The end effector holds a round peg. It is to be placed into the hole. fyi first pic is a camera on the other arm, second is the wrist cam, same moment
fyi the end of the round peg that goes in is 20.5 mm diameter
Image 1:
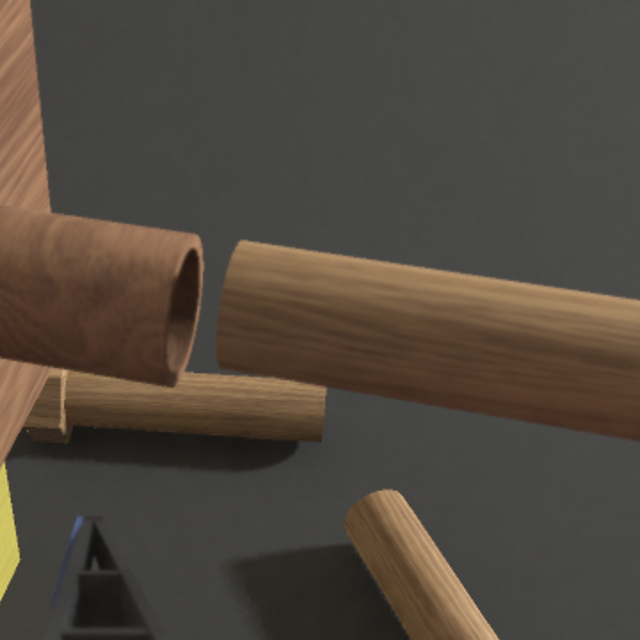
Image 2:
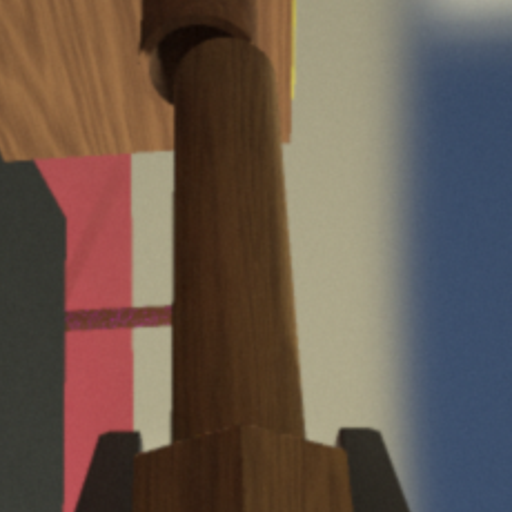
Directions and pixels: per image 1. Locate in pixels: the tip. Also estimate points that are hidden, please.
(232, 305)
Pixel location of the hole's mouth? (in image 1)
(184, 311)
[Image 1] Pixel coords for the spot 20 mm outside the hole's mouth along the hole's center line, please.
(302, 330)
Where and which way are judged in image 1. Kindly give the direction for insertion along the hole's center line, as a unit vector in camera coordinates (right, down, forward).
[-0.97, -0.18, 0.18]
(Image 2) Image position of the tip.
(225, 85)
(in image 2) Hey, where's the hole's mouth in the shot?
(199, 71)
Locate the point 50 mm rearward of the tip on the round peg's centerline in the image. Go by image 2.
(232, 283)
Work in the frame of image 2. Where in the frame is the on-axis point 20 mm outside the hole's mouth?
(199, 140)
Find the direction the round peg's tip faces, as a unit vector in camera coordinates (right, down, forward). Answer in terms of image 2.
[-0.02, -0.89, 0.46]
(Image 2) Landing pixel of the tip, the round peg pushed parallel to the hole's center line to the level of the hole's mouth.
(224, 55)
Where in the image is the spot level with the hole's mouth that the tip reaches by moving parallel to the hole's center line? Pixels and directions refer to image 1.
(178, 297)
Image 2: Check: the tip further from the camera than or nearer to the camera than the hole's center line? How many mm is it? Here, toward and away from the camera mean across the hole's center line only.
Nearer, 3.8 mm
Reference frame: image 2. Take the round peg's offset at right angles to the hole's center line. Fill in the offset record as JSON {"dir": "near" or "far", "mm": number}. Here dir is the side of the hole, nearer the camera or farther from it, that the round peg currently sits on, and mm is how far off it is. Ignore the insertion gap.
{"dir": "near", "mm": 3.8}
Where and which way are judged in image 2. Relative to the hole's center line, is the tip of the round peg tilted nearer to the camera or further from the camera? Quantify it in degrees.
Further, 1°
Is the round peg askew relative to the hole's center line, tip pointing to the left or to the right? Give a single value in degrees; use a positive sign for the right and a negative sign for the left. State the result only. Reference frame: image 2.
-1
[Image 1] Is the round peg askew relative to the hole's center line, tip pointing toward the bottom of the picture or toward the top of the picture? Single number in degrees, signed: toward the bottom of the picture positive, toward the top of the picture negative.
0
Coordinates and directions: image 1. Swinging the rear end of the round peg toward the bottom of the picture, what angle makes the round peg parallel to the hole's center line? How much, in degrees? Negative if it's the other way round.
0
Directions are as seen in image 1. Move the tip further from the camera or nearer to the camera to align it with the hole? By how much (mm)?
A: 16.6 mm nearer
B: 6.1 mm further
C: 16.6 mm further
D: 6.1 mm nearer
B
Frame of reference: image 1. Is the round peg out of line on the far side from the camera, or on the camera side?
On the camera side, 6.1 mm.
